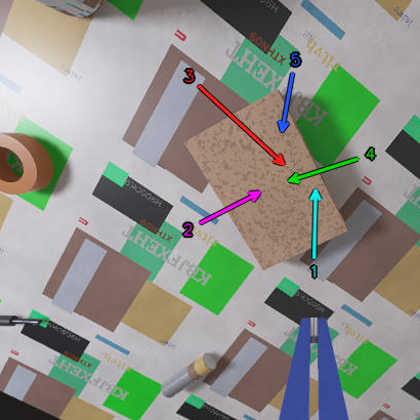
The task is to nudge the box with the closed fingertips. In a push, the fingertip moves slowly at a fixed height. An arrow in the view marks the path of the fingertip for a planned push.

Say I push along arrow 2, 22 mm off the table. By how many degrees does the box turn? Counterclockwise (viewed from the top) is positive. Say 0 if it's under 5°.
0
